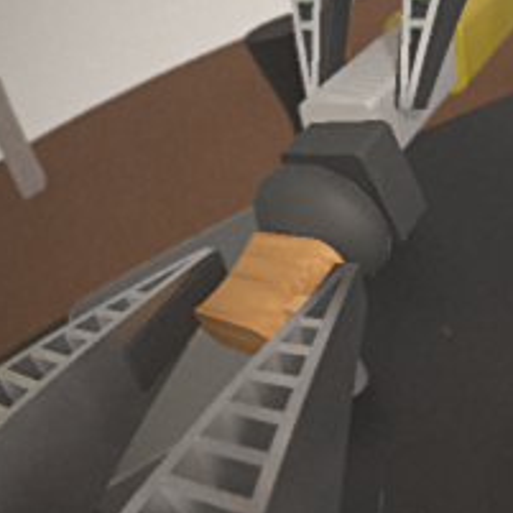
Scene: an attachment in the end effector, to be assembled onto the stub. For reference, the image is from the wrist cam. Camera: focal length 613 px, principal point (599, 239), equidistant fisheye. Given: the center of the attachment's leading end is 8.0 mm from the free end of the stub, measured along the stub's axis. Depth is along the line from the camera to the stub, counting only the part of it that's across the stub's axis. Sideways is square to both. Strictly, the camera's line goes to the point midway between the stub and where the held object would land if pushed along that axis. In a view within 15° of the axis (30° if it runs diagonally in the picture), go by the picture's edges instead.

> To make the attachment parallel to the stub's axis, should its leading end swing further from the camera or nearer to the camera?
Further

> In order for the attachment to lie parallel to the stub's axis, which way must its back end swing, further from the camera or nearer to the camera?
Nearer

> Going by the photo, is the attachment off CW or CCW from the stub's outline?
It's off 10° CCW.

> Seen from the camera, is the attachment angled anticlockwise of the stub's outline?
Yes
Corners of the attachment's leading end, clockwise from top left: (307, 121), (389, 119), (430, 208), (350, 202)
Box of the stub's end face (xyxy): [297, 102, 384, 179]
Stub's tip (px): (340, 140)
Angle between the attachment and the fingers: 20°

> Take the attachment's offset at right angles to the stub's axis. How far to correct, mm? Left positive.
8.2 mm

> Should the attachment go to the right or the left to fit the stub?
It should go to the left.
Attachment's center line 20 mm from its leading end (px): (316, 229)
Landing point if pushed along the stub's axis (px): (383, 146)
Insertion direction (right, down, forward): [0.15, -0.62, 0.77]
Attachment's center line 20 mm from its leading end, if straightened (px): (323, 220)
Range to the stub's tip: 14.7 cm

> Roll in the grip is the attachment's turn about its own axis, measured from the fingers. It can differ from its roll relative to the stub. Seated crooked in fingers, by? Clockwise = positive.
-11°

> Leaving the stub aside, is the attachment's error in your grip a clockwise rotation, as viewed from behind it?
No
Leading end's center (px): (367, 165)
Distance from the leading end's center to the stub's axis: 11.2 mm
